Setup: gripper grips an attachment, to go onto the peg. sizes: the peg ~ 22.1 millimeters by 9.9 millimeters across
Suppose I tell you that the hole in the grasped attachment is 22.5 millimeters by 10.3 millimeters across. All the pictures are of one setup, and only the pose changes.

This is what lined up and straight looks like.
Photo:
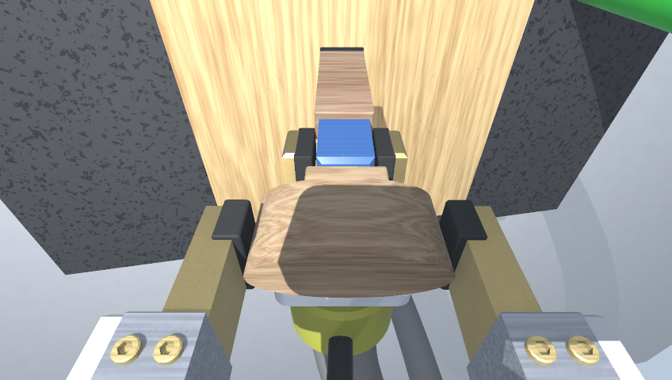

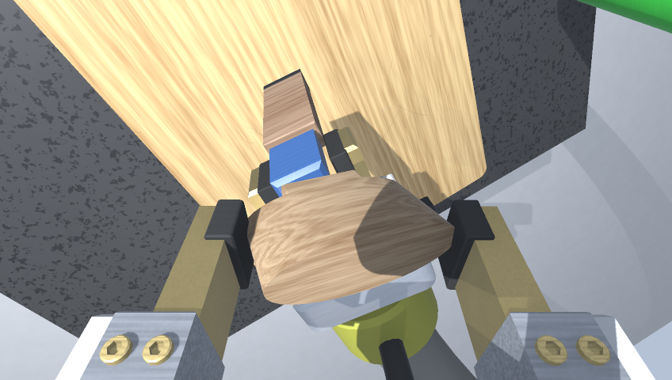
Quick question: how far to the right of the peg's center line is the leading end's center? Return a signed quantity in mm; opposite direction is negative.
6.4
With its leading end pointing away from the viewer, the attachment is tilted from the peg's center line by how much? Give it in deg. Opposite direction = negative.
6.3
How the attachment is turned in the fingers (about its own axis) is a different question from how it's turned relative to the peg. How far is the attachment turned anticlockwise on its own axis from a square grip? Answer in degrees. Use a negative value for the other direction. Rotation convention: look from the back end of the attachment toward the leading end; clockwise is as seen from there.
2.7
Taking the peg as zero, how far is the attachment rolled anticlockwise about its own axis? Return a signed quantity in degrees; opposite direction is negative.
-22.3
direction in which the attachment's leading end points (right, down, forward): [-0.37, -0.43, 0.83]

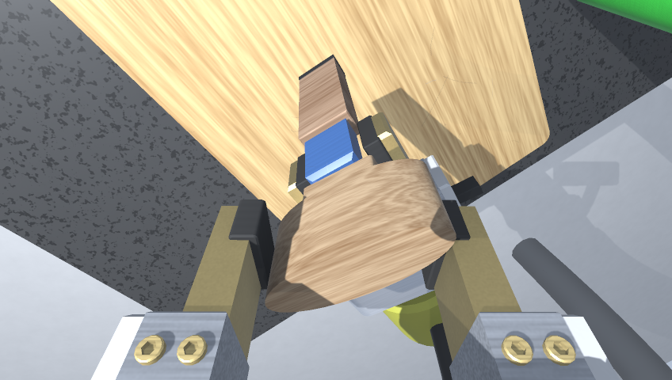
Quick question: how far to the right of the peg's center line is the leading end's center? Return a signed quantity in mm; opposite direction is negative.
3.7
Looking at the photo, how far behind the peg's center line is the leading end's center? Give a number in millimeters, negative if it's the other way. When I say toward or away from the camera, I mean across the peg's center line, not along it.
-1.6
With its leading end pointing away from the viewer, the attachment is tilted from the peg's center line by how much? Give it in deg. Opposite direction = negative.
2.2
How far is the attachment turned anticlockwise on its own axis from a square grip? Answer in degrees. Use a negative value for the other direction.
31.2
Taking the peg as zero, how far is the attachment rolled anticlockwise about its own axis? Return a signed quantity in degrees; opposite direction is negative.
-0.5
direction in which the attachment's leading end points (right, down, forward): [-0.01, -0.59, 0.81]

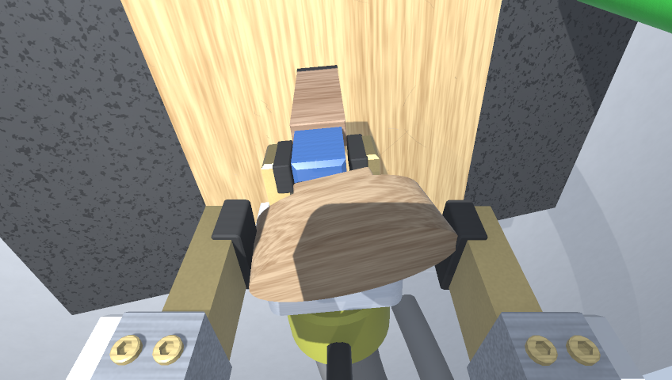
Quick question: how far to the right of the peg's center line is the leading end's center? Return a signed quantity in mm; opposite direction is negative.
5.7
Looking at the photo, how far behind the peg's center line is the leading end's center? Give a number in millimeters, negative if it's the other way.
-0.5
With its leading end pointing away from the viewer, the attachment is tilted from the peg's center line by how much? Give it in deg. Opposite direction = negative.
8.6
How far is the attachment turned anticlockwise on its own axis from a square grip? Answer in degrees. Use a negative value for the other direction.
10.6
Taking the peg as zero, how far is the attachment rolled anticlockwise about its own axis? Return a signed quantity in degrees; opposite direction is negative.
5.3
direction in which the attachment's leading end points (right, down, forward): [-0.14, -0.47, 0.87]

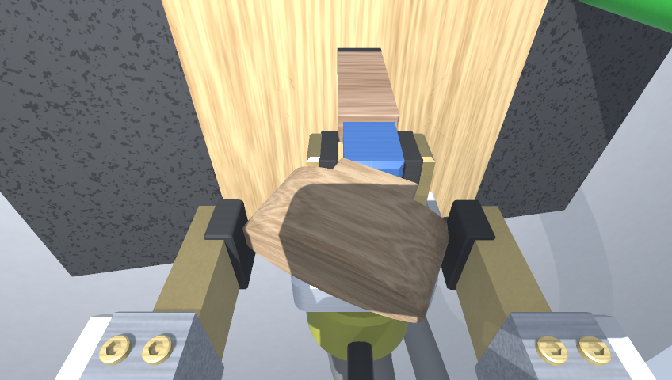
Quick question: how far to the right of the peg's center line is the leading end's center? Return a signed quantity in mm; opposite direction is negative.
0.0
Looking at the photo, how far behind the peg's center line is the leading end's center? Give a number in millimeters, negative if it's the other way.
0.2
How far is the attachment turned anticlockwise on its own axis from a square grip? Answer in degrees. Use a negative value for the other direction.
-3.7
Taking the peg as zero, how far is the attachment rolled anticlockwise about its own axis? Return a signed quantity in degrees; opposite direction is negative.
-3.9
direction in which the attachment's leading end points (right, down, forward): [0.44, -0.61, 0.66]

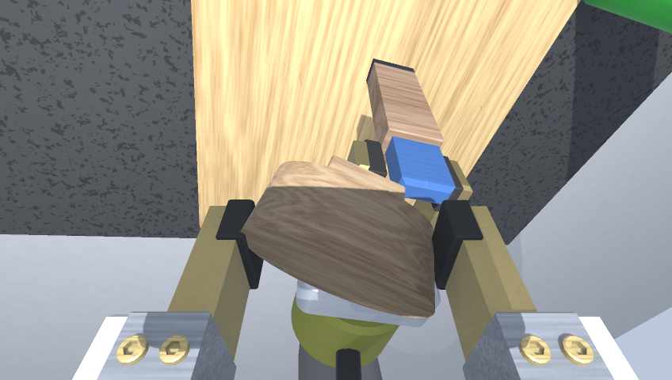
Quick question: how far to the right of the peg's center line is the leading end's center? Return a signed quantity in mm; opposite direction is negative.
-22.6
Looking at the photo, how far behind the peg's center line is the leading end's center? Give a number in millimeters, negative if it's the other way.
-13.1
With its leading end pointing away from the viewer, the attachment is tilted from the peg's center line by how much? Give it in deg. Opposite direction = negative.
5.8
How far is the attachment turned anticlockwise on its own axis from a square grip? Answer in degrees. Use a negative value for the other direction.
-21.3
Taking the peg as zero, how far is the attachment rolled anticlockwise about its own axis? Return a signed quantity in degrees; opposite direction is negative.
-7.1
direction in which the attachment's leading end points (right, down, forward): [0.21, -0.61, 0.77]

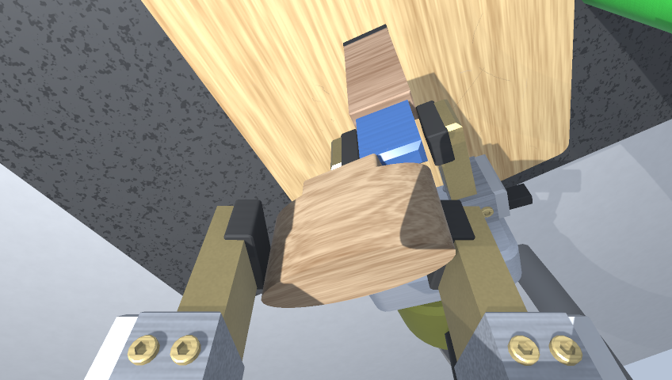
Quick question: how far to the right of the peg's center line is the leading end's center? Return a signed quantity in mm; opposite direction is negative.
-17.4
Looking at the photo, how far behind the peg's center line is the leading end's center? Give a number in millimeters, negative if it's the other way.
4.6
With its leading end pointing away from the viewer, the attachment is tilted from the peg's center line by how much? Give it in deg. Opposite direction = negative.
0.3
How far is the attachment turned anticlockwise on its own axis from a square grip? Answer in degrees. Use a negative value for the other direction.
27.5
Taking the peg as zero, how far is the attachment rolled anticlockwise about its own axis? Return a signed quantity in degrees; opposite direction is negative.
4.0
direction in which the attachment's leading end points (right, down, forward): [0.01, -0.68, 0.74]

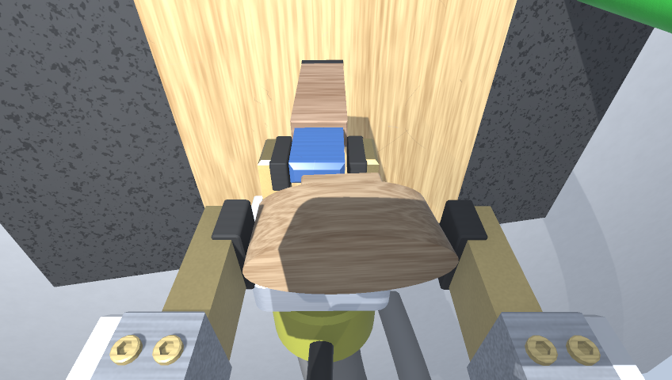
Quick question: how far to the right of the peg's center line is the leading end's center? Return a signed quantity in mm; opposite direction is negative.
9.1
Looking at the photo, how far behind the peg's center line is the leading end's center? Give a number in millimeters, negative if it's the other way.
-0.4
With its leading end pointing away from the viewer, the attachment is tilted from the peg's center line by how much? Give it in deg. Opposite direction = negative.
10.1
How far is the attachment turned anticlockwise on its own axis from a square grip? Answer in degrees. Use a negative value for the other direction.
0.4
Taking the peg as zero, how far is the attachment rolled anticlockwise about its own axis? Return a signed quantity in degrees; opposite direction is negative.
0.0
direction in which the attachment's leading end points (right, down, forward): [-0.07, -0.49, 0.87]
